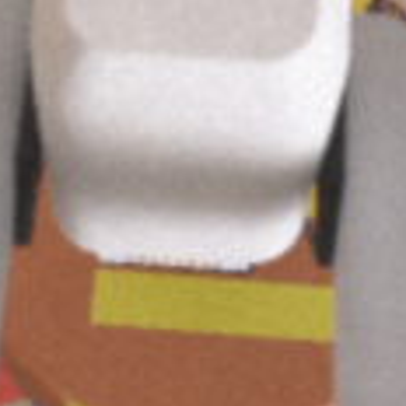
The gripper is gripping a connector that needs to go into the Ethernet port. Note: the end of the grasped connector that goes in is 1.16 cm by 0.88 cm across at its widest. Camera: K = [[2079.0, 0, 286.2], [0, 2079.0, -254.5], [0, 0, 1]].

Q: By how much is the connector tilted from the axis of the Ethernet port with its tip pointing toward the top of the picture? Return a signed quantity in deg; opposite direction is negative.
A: 1

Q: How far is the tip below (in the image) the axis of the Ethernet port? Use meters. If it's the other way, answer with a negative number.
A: 0.0017

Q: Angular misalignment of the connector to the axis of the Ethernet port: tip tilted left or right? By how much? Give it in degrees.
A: 1° left

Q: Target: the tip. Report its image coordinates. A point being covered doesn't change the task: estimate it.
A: [176, 224]

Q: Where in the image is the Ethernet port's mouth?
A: [184, 228]

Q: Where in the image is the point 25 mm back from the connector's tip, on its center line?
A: [182, 134]

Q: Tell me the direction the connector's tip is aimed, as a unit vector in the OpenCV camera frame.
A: [-0.07, 0.45, 0.89]

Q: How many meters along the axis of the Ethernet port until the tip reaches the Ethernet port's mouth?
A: Unclear from nearly end-on: about 0.0020 to 0.0200 m. A side view would settle it.

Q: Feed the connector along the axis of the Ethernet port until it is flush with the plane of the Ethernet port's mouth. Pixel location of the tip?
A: [176, 248]

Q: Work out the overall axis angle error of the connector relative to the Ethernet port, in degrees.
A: 2
